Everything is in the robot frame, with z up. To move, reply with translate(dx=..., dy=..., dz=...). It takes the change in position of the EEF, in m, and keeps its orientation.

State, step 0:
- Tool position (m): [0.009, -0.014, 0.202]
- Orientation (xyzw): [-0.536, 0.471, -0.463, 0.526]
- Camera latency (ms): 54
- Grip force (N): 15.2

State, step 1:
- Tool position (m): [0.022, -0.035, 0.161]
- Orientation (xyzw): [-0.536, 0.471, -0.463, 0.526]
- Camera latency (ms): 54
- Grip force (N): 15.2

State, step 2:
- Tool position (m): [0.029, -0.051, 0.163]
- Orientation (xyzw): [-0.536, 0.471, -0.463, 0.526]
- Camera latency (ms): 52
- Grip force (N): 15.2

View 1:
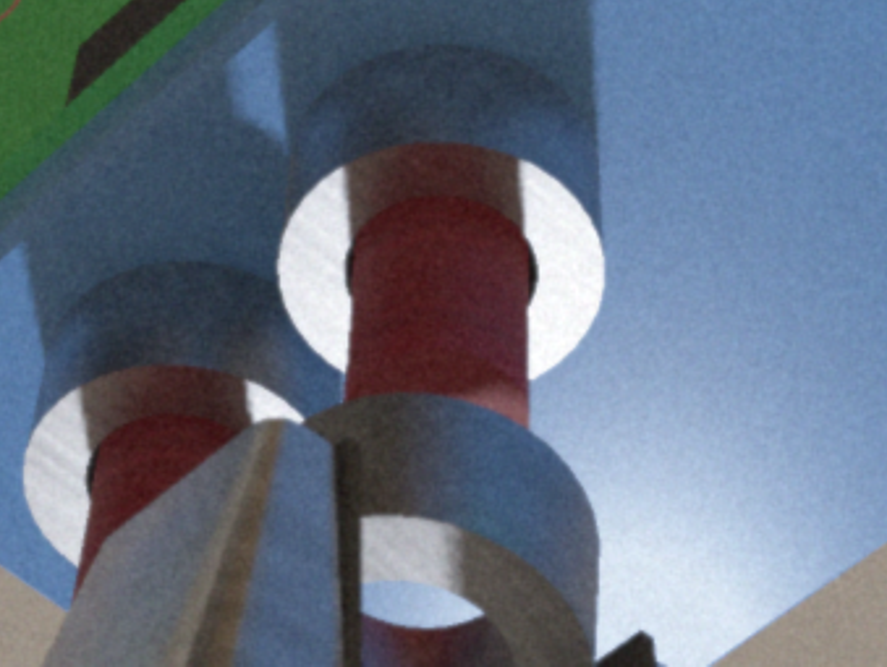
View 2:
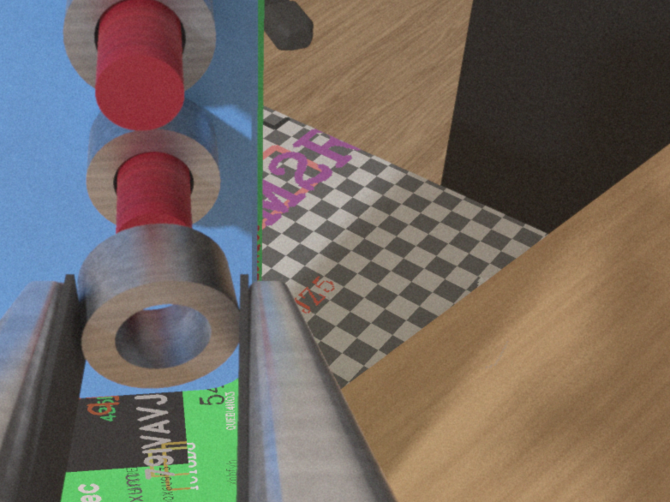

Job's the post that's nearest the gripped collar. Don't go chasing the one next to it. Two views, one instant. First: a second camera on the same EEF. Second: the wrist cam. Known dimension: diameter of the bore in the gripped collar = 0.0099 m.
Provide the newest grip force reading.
15.2 N
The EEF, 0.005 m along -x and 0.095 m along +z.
translate(dx=-0.005, dy=0.000, dz=0.095)
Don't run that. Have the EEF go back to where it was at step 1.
translate(dx=-0.007, dy=0.016, dz=-0.002)
